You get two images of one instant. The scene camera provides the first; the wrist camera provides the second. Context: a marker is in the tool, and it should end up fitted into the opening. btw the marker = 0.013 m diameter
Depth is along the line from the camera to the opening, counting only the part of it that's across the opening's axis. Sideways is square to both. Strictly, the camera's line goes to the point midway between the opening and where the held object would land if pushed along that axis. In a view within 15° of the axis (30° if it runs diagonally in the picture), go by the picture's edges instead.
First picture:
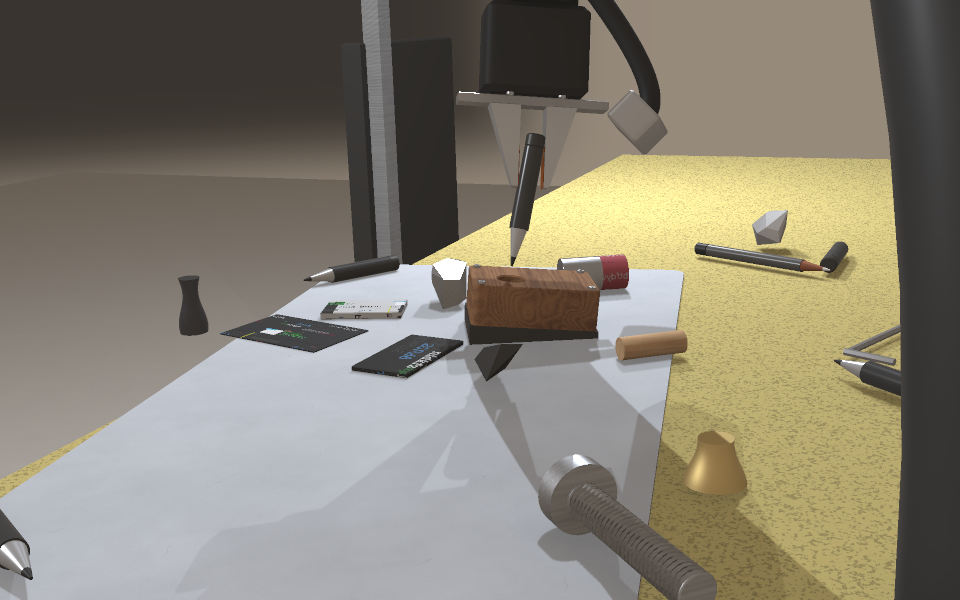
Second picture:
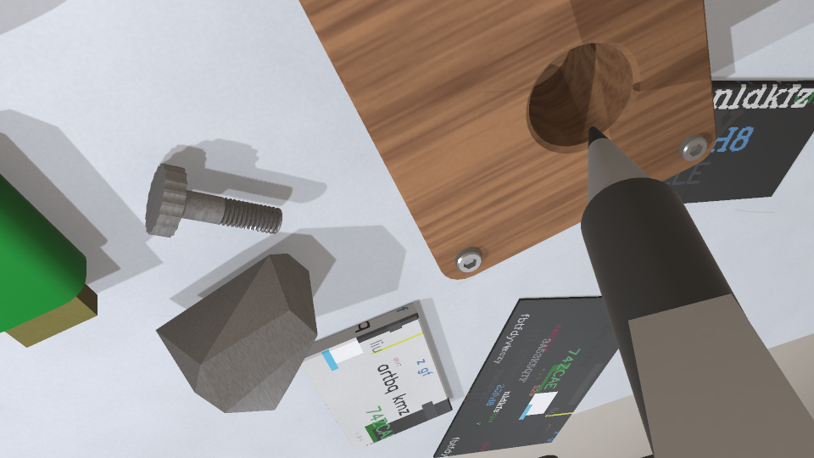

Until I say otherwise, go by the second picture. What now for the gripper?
Tilt the marker's rear end 10.0° toward the top of the picture and 13.1° away from the viewer, pivoting on its leading end. Shift the marker 2 mm toward the top of the picture. Then guide it straight in.

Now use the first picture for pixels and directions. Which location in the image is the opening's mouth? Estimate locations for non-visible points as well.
(511,278)

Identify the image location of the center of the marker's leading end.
(511,266)

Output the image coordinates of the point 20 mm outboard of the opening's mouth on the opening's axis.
(514,248)

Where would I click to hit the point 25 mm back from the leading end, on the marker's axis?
(518,228)

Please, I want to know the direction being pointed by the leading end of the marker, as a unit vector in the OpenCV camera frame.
[-0.19, 0.98, 0.00]

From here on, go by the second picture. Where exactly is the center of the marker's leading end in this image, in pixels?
(592,130)

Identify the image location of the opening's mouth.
(583,99)

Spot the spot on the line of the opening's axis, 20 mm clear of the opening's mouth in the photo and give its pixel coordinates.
(648,161)

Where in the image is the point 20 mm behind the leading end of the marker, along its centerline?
(622,200)

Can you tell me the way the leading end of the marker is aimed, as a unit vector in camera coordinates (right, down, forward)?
[0.01, -0.59, 0.81]

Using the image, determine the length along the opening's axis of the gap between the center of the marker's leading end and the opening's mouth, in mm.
8

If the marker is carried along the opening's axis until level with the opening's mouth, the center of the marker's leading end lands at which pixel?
(570,107)

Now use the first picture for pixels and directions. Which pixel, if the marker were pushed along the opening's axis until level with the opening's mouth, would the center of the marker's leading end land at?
(510,277)
